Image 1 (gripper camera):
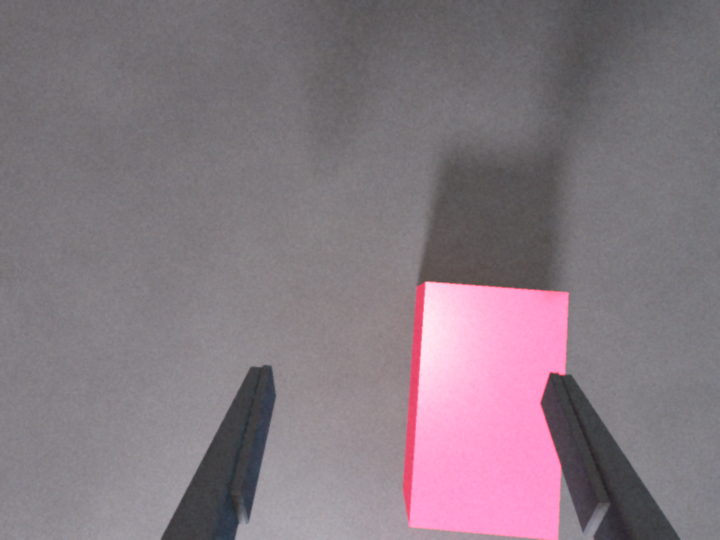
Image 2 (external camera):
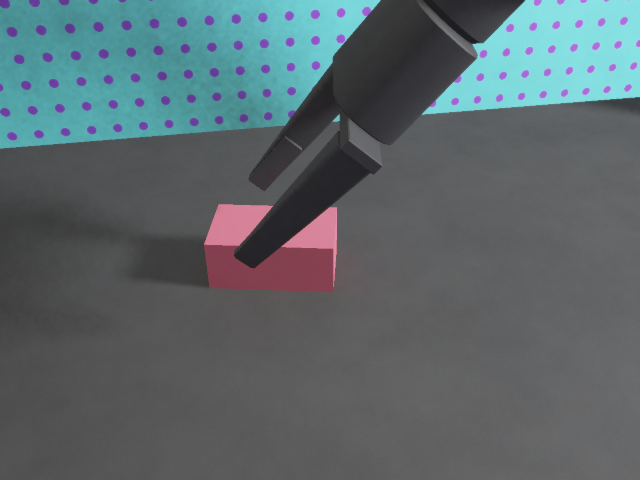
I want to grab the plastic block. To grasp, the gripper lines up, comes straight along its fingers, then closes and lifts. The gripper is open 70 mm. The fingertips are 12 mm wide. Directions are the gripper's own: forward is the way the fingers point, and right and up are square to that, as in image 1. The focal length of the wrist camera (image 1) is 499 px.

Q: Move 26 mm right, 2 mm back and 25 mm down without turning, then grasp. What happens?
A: The fingers miss it, and close on air.

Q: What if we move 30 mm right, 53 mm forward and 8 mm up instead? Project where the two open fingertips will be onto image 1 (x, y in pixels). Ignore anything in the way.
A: [386, 246] and [596, 250]

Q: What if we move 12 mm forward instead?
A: [281, 348] and [532, 354]
